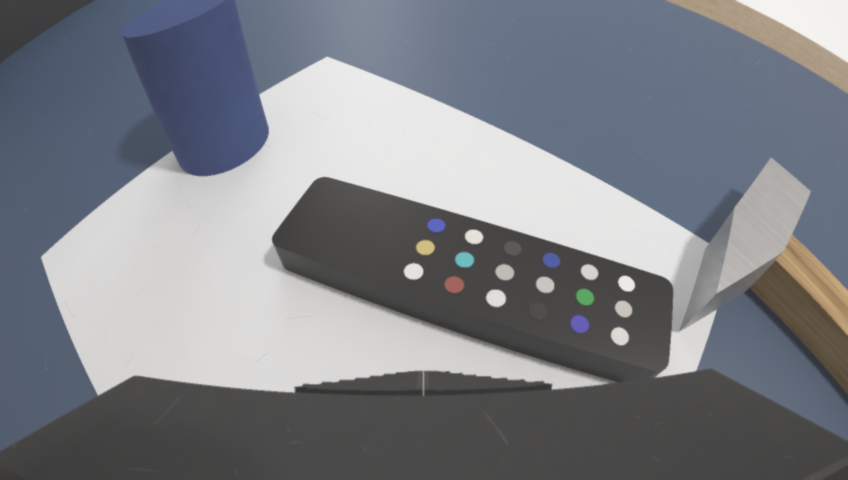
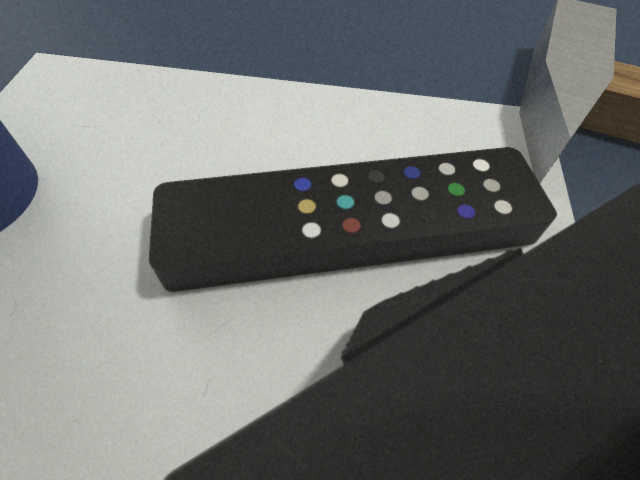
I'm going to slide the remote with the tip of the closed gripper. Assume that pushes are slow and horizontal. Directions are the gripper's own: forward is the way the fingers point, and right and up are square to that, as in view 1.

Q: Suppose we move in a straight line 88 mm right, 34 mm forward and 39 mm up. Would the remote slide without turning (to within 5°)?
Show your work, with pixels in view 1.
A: The push goes from [423, 393] to [625, 264].
In view 1, it goes mostly right.
The center of mass is at [472, 275].
The push's line passes below the center of mass.
Pushing right, below the center of mass, turns it counterclockwise.
Answer: No.
